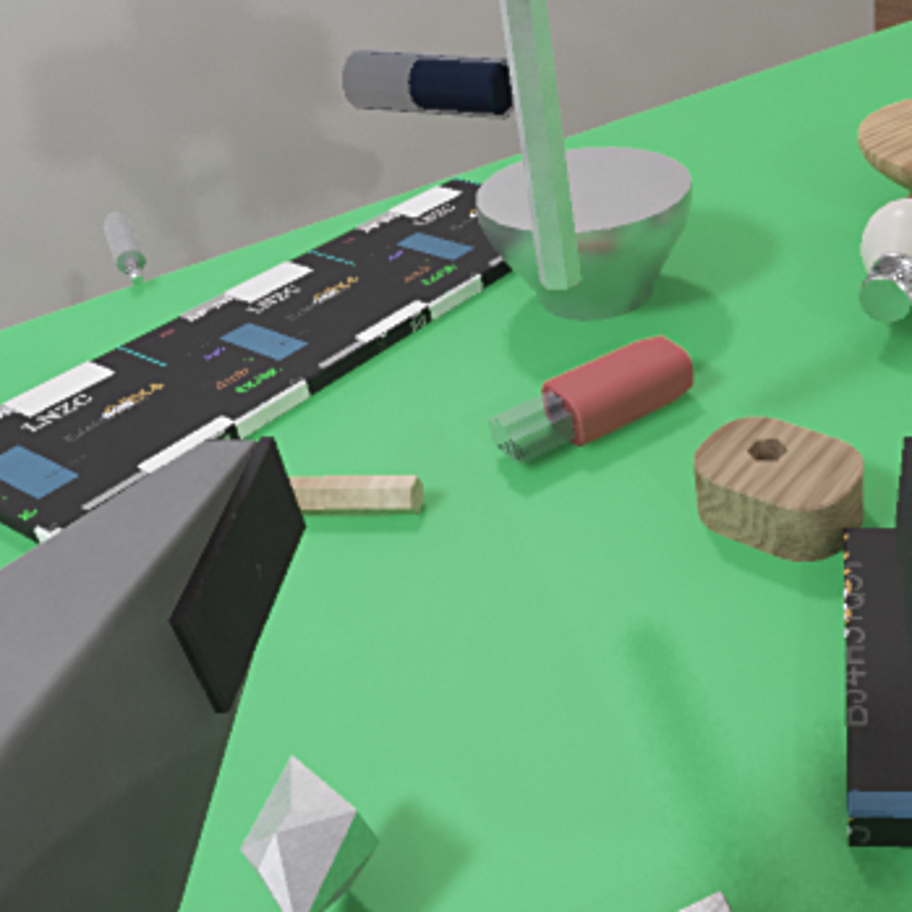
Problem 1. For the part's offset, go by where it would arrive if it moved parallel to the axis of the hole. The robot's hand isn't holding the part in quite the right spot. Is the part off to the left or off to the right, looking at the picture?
It's off to the left.

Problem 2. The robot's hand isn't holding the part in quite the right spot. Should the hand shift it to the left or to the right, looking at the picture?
It should shift it to the right.

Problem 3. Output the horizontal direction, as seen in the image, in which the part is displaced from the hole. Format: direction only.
left

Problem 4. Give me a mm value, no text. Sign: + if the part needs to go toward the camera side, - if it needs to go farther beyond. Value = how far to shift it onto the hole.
8

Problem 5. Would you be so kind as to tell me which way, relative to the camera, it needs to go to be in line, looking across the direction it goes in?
Toward the camera
